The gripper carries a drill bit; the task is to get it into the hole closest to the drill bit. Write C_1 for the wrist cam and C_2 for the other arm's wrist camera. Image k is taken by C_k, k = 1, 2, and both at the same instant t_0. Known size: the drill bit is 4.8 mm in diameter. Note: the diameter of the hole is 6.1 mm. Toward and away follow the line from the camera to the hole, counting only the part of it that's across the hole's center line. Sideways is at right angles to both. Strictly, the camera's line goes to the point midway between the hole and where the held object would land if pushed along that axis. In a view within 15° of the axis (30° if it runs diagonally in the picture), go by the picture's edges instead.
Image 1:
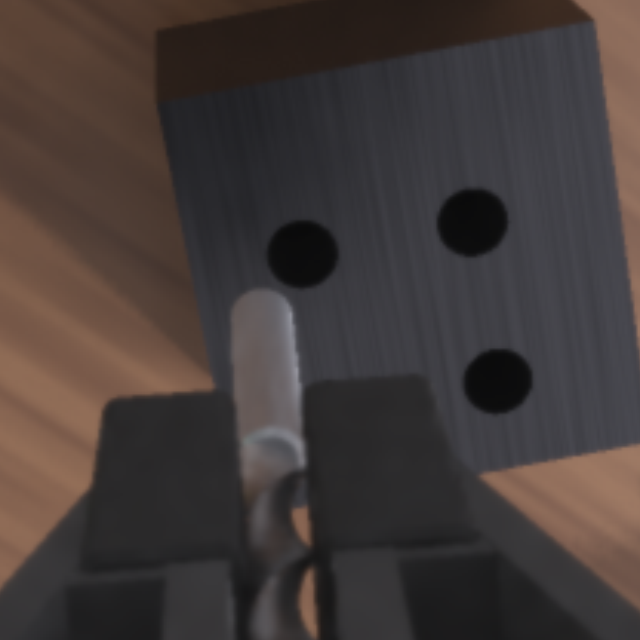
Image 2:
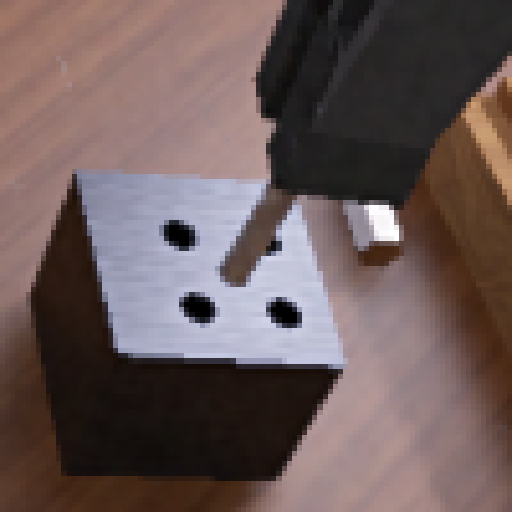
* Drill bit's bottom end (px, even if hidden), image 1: [261, 314]
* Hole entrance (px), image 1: [302, 254]
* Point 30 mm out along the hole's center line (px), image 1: [330, 372]
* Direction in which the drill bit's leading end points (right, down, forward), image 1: [-0.03, -0.37, 0.93]
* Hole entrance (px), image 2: [198, 308]
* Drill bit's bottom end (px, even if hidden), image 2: [232, 276]
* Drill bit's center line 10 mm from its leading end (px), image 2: [256, 235]
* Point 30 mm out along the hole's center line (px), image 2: [258, 180]
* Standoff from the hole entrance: 13.2 mm
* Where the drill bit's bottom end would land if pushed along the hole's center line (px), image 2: [205, 330]
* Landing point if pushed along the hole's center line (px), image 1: [253, 267]
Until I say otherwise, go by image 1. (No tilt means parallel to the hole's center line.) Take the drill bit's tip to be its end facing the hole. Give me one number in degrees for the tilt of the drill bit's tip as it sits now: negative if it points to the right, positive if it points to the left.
-2°
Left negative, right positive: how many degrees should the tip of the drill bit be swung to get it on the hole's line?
-2°
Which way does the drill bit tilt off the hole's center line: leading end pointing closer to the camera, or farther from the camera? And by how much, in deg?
3° closer
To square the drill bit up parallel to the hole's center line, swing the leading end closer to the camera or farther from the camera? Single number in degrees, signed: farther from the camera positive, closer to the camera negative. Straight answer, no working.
3
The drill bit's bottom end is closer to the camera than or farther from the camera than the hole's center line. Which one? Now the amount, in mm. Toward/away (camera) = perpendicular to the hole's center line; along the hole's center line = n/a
0.3 mm farther
